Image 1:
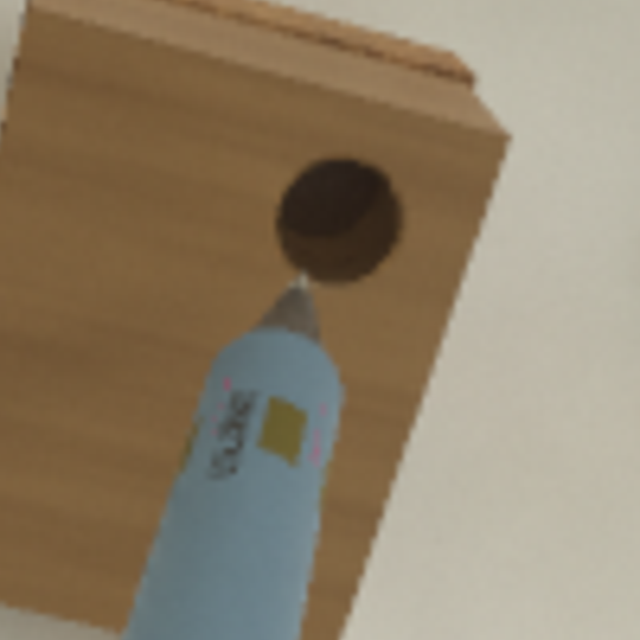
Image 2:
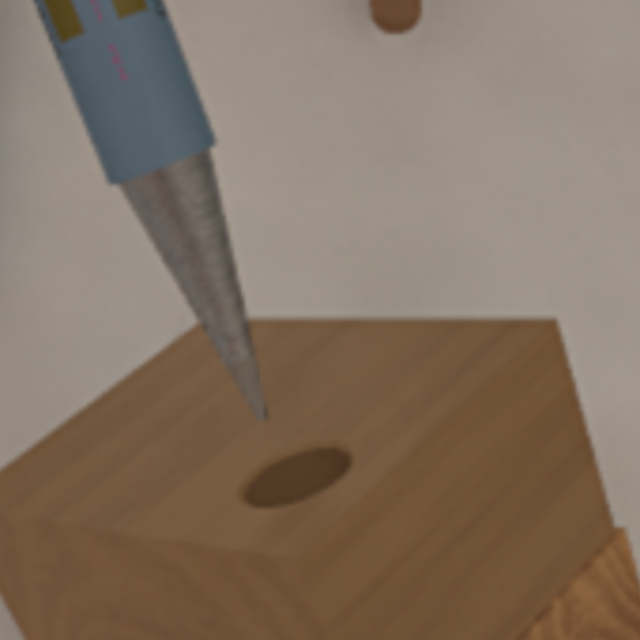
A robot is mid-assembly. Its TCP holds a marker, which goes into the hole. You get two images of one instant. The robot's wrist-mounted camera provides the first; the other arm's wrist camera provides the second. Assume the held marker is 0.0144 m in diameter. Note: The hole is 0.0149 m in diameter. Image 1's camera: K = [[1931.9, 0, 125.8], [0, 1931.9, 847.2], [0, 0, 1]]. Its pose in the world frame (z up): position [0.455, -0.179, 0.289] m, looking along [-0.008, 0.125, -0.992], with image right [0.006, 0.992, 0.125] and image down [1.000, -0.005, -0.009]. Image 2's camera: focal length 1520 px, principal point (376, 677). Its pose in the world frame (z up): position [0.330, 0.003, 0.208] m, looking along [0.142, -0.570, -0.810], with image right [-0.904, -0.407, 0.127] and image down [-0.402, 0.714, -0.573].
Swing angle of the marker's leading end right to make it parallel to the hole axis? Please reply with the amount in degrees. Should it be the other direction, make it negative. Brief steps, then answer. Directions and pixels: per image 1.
Leading end at (302, 279)
50 mm back along its center line: (256, 460)
If it were straight, that would be at (338, 414)
The difference has a component of 79.4 px left
At about 10.22 px/mm, that's 79.4 / 10.22 = 7.8 mm
Its tail end leans asin(7.8 / 50) = 9° that way, so its leading end points right
So: -9
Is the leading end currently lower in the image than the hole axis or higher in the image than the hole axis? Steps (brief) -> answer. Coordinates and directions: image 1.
Leading end at (302, 279), hole at (338, 224)
Gap along the axis ≈ 6.0 mm
Pushed straight in, it lands at (298, 266)
Its miss has a component of 42.3 px down in the image
Scale that way ≈ 8.41 px/mm
Offset = 42.3 / 8.41 = 5.0 mm
So: Lower
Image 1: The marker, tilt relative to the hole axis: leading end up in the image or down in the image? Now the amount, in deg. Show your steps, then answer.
Leading end at (302, 279)
50 mm back along its center line: (256, 460)
If it were straight, that would be at (338, 414)
The difference has a component of 49.7 px down in the image
At about 9.88 px/mm, that's 49.7 / 9.88 = 5.0 mm
Its tail end leans asin(5.0 / 50) = 6° that way, so its leading end points up in the image
So: Up, 6°
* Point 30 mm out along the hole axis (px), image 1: (362, 290)
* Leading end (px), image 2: (263, 419)
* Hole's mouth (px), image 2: (296, 473)
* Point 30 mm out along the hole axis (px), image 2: (209, 260)
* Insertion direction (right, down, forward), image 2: [0.32, 0.78, 0.54]
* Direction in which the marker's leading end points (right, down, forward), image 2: [0.34, 0.86, 0.38]
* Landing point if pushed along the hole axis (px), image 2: (279, 457)
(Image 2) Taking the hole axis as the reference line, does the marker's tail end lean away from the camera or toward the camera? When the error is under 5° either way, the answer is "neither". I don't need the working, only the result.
Away
